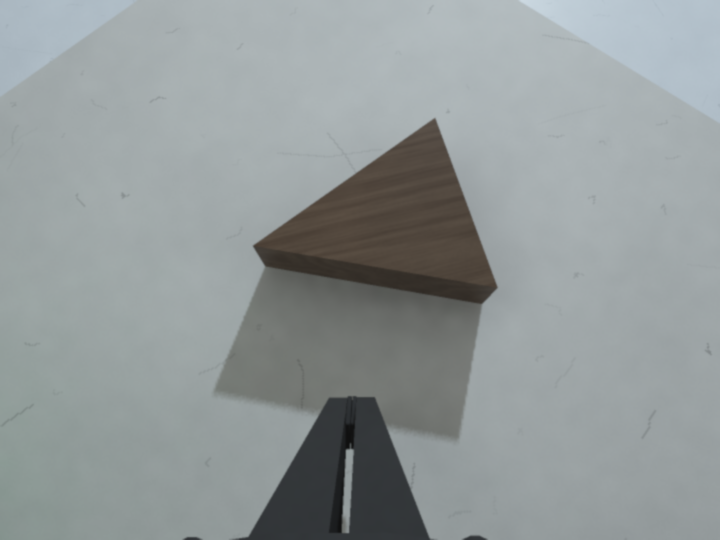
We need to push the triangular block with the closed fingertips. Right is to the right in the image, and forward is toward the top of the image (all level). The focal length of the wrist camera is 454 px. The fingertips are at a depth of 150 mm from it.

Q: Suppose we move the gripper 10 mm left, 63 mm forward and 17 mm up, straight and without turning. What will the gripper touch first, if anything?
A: Nothing

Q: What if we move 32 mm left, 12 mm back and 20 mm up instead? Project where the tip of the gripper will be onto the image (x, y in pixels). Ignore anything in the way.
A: [234, 448]

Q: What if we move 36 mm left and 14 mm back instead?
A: [239, 453]

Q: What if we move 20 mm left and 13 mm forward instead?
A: [294, 366]
